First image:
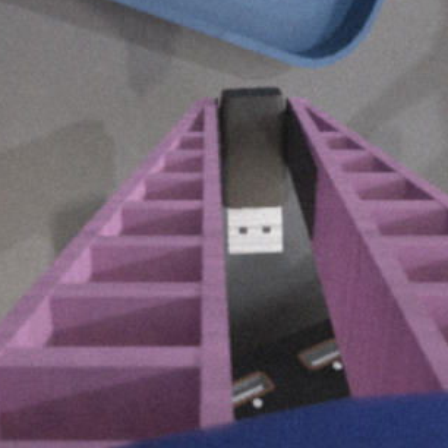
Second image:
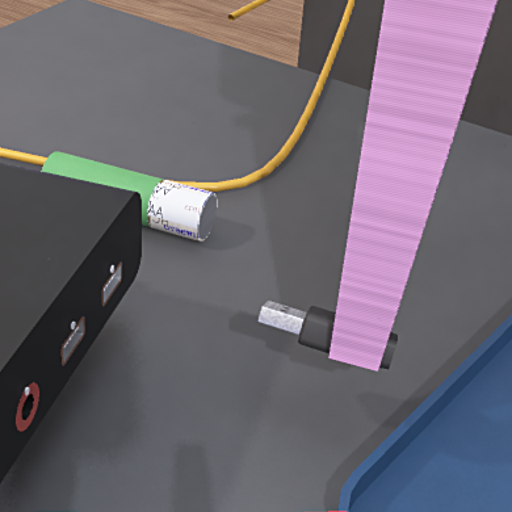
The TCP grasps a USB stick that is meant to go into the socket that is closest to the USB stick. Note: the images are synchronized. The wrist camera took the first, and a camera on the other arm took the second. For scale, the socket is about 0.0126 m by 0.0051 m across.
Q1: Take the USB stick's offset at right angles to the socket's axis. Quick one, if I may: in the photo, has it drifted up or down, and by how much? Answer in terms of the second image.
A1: Up, 3 mm
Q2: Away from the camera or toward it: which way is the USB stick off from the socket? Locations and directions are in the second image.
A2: toward
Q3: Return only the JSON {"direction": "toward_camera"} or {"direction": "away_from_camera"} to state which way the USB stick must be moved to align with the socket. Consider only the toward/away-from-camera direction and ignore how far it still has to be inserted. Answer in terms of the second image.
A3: {"direction": "away_from_camera"}
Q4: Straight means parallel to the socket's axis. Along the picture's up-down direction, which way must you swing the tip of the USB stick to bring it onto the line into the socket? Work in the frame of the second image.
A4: Downward
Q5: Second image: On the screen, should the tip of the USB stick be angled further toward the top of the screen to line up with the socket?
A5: No
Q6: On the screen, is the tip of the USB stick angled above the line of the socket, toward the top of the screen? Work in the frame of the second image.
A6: Yes
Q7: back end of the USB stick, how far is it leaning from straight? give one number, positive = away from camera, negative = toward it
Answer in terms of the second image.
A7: +4°
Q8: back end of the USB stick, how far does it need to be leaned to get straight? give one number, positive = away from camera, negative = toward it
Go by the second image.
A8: -4°
